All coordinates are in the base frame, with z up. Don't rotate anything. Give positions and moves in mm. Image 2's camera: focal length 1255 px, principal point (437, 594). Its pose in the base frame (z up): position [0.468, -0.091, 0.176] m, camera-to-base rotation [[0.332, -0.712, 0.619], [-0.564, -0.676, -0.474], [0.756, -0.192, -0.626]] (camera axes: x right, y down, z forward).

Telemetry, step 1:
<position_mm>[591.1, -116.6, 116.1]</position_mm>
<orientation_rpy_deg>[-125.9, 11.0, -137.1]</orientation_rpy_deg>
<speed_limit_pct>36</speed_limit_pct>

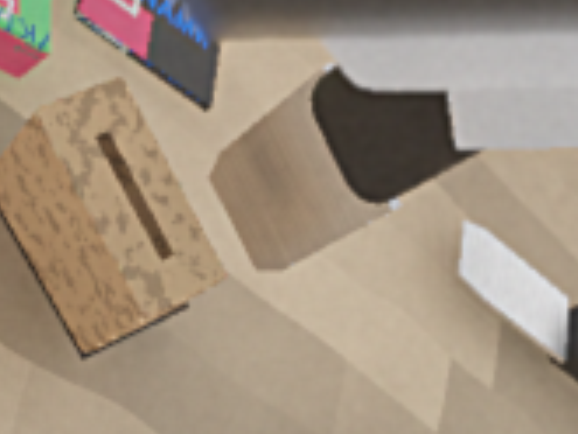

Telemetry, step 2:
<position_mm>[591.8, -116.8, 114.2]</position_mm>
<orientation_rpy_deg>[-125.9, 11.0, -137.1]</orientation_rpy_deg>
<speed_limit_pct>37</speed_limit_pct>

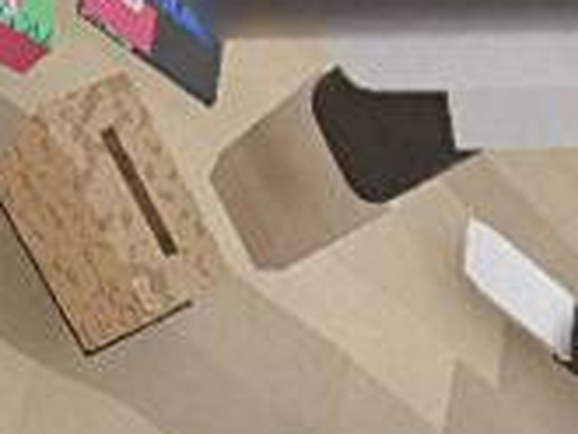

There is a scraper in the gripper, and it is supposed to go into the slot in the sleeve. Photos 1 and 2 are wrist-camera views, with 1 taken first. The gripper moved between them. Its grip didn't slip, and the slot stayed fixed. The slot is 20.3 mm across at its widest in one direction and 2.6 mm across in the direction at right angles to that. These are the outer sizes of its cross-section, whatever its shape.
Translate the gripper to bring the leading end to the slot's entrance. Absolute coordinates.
[584.5, -104.0, 109.5]

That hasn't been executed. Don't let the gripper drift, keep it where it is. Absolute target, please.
[591.8, -116.8, 114.2]

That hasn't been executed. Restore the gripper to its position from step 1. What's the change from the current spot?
[-0.7, 0.2, 1.9]

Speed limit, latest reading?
37%
